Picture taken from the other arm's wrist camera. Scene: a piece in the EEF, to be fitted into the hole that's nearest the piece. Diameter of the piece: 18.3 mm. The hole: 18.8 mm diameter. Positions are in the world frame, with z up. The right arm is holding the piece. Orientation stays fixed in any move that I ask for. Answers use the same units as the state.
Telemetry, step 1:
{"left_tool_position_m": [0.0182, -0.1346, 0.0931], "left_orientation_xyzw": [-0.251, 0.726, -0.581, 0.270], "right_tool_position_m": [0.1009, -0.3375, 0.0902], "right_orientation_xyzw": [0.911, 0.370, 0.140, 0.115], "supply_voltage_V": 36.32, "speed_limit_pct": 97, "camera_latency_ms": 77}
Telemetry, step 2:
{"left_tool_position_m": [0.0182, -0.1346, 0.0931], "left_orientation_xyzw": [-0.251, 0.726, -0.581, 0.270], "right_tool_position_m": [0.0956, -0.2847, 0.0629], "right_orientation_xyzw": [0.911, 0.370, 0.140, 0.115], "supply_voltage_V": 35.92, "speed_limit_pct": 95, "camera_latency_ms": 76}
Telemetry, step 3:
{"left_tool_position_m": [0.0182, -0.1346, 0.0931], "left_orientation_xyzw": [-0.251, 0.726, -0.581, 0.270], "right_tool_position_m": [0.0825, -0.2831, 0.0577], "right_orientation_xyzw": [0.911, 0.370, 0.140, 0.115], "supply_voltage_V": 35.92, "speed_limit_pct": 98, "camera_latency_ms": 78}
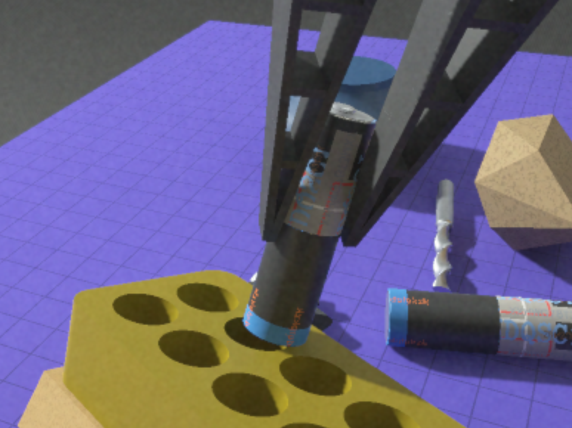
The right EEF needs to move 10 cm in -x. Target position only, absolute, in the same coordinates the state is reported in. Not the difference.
[-0.0175, -0.2831, 0.0577]
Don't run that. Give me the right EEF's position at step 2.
[0.0956, -0.2847, 0.0629]
